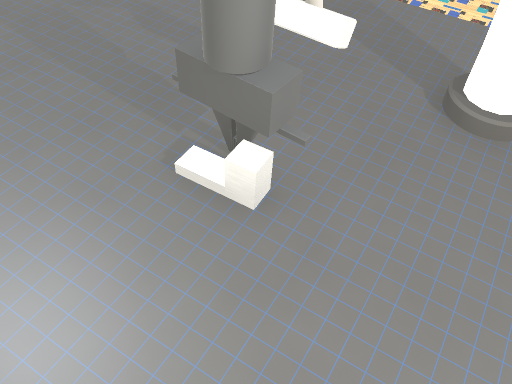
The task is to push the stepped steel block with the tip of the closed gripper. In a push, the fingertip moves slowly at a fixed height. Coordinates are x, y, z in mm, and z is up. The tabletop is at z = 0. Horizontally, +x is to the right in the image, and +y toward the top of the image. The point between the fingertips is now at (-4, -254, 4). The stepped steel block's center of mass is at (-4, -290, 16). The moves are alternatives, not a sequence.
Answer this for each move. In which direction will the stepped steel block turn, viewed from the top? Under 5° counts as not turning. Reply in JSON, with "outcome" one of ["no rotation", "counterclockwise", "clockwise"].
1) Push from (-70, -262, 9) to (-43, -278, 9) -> {"outcome": "no rotation"}
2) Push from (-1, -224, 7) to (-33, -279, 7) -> {"outcome": "counterclockwise"}
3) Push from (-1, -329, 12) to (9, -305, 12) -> {"outcome": "counterclockwise"}
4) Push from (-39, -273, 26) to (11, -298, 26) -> {"outcome": "no rotation"}
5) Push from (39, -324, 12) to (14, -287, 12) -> {"outcome": "counterclockwise"}
